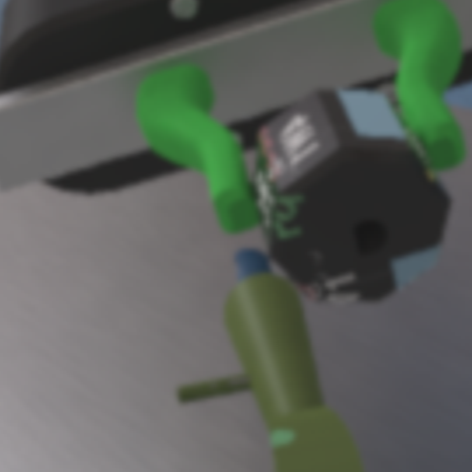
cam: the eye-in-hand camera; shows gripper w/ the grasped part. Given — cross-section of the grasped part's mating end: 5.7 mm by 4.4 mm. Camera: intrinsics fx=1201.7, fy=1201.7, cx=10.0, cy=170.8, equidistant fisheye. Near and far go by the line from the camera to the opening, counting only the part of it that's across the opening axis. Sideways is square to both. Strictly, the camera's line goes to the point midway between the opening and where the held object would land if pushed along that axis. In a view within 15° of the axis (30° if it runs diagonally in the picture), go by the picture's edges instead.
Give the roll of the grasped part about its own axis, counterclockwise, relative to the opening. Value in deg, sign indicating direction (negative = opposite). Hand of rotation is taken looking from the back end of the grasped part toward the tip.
-8
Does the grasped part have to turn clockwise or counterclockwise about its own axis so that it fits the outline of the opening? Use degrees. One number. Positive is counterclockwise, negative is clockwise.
8
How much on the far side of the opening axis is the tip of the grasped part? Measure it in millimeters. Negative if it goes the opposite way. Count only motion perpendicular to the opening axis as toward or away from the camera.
-14.3
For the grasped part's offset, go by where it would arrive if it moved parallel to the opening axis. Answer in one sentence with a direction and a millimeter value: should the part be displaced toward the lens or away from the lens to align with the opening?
It should be displaced 14.3 mm away from the lens.
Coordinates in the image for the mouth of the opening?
[368, 237]
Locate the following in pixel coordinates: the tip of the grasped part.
[247, 265]
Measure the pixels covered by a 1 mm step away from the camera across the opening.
5.6
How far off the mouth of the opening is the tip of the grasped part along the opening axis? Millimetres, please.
18.4 mm
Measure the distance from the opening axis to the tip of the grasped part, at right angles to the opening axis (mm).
22.3
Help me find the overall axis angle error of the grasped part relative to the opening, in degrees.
3
